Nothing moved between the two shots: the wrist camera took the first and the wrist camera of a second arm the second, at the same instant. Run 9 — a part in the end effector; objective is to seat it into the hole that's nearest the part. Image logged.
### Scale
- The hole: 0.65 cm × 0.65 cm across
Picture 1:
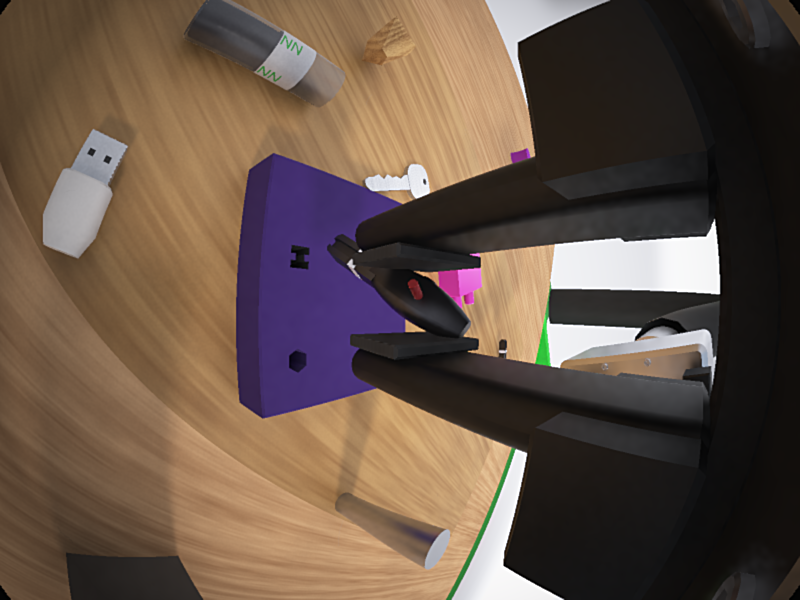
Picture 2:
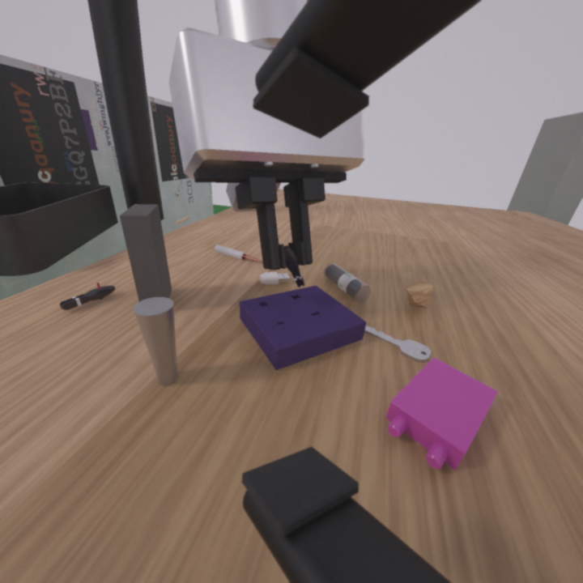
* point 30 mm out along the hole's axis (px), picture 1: (378, 246)
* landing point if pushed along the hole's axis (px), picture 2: (300, 297)
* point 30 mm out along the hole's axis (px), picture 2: (298, 263)
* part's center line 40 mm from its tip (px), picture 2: (285, 248)

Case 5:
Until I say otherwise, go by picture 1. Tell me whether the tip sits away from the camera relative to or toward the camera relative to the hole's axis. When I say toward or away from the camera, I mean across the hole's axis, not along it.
away

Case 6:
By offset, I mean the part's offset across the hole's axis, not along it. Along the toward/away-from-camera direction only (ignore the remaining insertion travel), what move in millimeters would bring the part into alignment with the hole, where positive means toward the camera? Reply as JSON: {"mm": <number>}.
{"mm": 3.4}
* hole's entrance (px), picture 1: (300, 257)
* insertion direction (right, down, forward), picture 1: [-0.80, -0.02, 0.60]
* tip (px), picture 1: (334, 245)
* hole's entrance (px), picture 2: (296, 296)
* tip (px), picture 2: (301, 285)

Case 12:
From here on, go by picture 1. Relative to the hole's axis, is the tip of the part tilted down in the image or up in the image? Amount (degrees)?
up, 30.2 degrees

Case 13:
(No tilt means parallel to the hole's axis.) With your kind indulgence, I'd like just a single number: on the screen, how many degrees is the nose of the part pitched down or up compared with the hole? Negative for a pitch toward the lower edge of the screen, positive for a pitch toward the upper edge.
+30.2°

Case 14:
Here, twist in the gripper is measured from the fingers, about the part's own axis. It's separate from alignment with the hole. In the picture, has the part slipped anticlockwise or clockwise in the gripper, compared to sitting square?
clockwise

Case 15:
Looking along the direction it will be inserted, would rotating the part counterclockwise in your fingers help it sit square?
Yes
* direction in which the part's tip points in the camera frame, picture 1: [-0.74, -0.51, 0.43]

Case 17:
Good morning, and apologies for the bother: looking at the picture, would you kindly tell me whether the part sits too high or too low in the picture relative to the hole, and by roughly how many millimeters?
Too high, by 1.8 mm

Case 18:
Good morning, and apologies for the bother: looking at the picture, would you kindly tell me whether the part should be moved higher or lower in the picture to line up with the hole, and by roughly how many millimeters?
Lower, by 1.8 mm

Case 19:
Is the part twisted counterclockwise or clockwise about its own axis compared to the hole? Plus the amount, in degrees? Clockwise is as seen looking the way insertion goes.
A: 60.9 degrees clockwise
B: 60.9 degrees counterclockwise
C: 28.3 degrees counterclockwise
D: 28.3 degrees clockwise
D
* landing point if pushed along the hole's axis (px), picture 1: (308, 249)
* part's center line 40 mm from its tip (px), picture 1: (460, 328)

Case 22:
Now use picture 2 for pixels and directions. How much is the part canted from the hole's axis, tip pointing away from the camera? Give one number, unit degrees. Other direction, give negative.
22.7

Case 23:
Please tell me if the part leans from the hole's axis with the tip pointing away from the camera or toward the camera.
away

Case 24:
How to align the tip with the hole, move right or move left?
left
